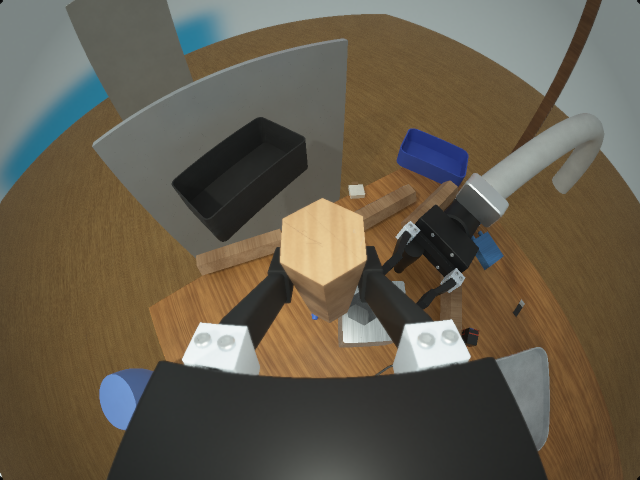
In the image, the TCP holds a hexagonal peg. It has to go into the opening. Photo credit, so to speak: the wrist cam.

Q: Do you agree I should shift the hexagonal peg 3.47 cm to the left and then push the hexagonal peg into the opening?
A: No. That move goes the wrong way. Tilt the hexagonal peg's top 3 deg toward the top of the picture, pivoting on its tip. Shift the hexagonal peg 3.47 cm to the right. Then push it straight in.
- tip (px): [329, 303]
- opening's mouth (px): [363, 307]
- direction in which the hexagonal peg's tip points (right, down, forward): [0.05, 0.42, 0.91]
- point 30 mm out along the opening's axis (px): [368, 300]
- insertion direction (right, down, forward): [0.02, 0.46, 0.89]
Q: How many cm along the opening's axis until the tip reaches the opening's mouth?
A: Hard to tell from nearly end-on: about 1.50 to 4.10 cm. A side view would help.
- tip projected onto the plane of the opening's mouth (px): [329, 308]
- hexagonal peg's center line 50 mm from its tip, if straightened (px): [330, 287]
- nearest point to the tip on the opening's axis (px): [367, 301]
